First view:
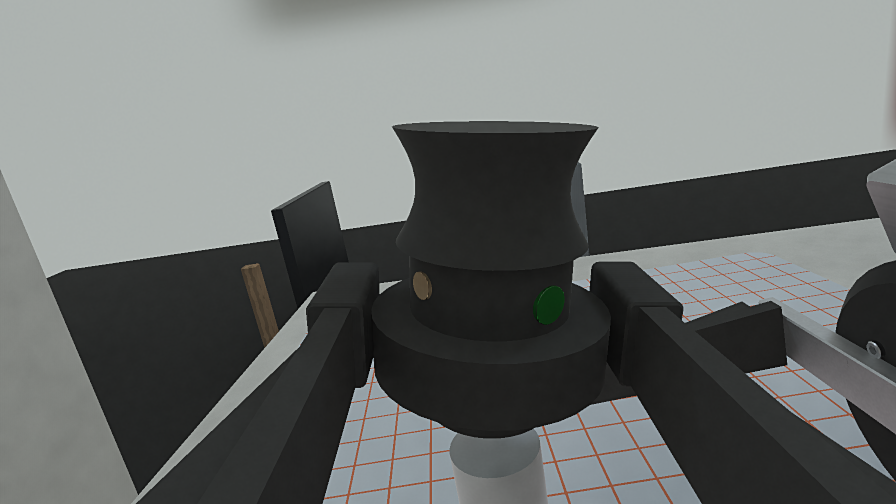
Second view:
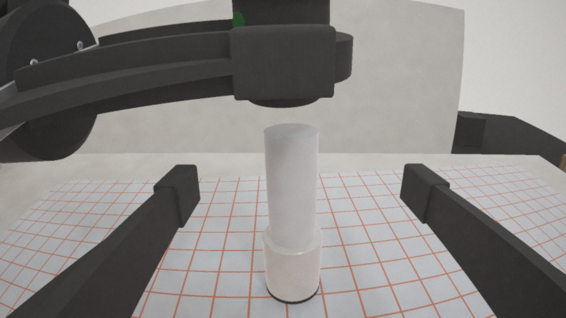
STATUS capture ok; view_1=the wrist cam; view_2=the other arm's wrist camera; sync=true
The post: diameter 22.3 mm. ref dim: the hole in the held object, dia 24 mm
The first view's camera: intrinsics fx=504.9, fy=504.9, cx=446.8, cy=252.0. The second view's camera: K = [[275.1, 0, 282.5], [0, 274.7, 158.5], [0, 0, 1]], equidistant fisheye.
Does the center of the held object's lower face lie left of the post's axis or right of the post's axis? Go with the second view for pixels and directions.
Left

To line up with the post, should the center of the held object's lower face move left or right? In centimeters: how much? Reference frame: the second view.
Right, 0.25 cm
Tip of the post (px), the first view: (494, 444)
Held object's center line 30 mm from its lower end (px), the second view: (281, 17)

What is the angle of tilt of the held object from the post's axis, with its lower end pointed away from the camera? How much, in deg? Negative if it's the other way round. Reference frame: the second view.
9

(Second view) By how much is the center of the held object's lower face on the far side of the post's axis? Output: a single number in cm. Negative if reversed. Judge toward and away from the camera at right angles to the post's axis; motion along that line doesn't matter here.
-0.01

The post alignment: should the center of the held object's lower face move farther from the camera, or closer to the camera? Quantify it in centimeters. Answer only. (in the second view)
Farther, 0.01 cm
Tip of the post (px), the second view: (291, 130)
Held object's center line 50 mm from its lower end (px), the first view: (492, 183)
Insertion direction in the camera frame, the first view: [0.16, 0.94, 0.29]
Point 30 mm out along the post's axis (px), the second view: (289, 55)
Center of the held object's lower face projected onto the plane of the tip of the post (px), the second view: (284, 130)
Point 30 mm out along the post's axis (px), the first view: (476, 335)
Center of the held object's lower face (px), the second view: (283, 94)
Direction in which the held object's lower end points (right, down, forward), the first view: [0.00, 0.96, 0.30]
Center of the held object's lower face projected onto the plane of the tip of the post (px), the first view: (495, 451)
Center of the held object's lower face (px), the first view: (486, 399)
